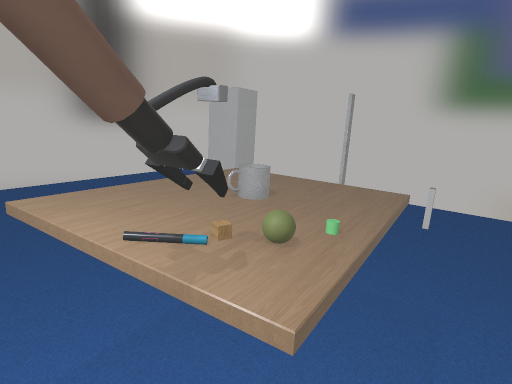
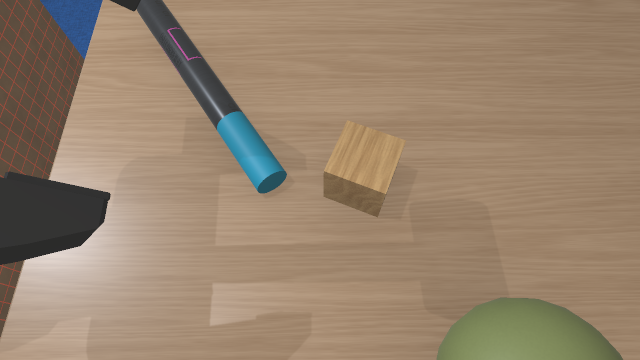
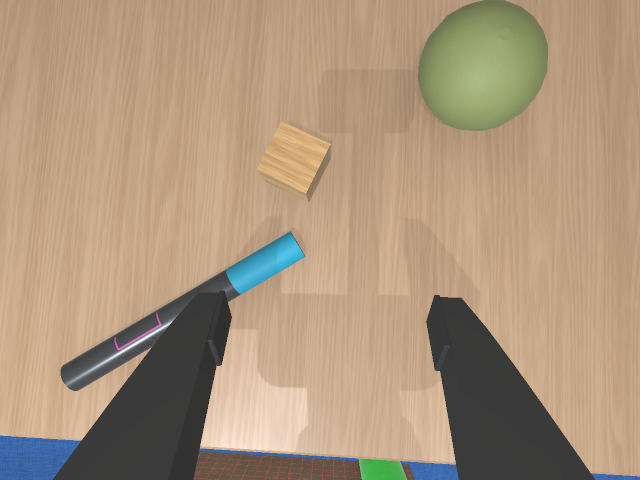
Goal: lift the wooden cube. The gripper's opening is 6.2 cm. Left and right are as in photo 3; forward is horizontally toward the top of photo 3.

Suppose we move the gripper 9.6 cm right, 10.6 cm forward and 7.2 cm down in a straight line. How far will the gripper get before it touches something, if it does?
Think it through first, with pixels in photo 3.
Path of the gripper's tip: (328, 305) to (522, 80)
Height above the table: 10.3 cm to 3.1 cm
After 14.2 cm, a finger hits the ball at (441, 95).
Answer: About 14.2 cm
